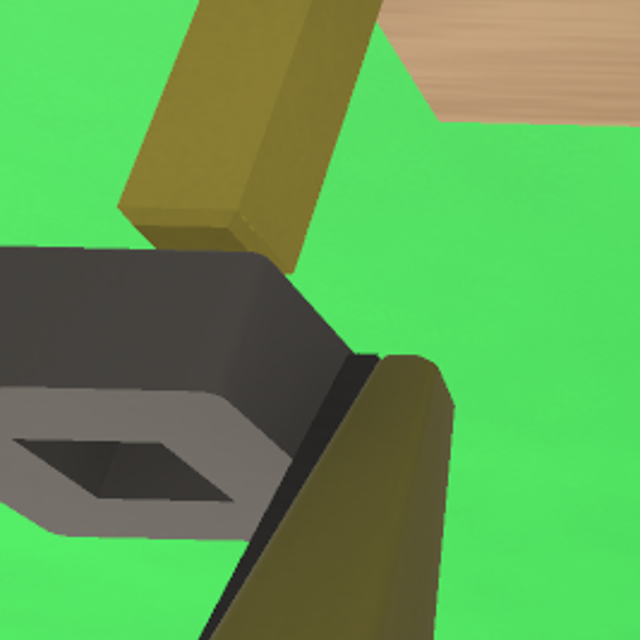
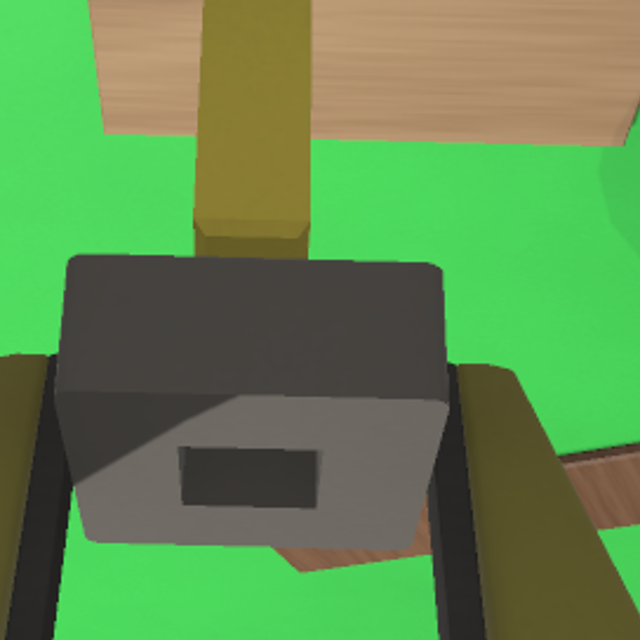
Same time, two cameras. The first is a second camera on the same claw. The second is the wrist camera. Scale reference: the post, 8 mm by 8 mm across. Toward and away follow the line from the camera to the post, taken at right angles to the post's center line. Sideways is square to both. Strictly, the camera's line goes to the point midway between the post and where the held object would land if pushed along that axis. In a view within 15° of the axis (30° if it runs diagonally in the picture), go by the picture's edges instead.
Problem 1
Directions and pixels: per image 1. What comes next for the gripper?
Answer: It's lined up and straight, so push it straight on.
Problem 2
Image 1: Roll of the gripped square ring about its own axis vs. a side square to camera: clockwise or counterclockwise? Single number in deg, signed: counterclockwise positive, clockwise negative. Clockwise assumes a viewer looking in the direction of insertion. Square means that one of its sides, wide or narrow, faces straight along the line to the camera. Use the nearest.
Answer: 35
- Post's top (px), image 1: [204, 251]
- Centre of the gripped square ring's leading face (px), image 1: [176, 339]
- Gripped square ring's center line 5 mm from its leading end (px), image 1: [151, 406]
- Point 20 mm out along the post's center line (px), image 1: [106, 520]
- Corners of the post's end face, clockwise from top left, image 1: [132, 225], [227, 227], [272, 277], [182, 275]
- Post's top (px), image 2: [251, 262]
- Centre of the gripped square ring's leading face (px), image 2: [253, 349]
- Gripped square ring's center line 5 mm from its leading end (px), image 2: [251, 414]
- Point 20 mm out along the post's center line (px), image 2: [244, 527]
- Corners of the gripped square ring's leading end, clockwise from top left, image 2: [65, 250], [445, 260], [407, 429], [95, 421]
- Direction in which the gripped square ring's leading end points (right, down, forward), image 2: [0.02, -0.88, 0.47]
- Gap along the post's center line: 7 mm
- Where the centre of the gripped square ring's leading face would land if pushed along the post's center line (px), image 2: [255, 261]
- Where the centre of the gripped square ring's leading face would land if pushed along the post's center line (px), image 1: [208, 251]
